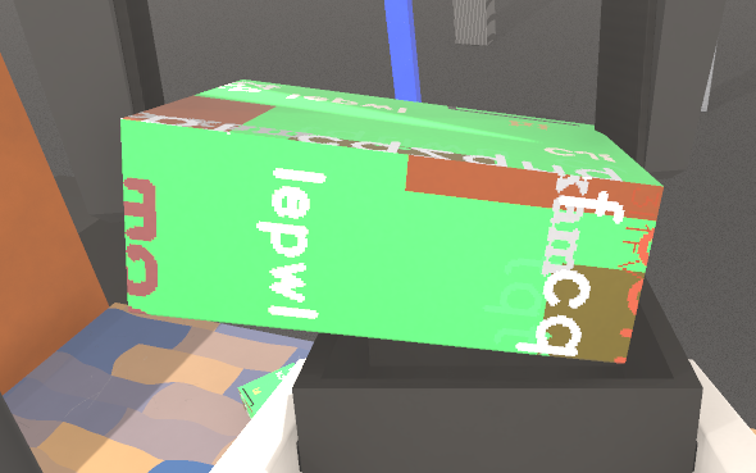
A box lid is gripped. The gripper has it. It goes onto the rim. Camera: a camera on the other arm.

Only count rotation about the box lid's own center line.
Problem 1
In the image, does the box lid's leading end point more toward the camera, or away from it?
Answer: away

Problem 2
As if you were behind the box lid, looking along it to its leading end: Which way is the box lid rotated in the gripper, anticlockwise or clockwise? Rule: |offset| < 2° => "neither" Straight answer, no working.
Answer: clockwise

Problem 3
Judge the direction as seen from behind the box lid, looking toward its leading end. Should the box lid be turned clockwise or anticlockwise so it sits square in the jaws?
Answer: anticlockwise
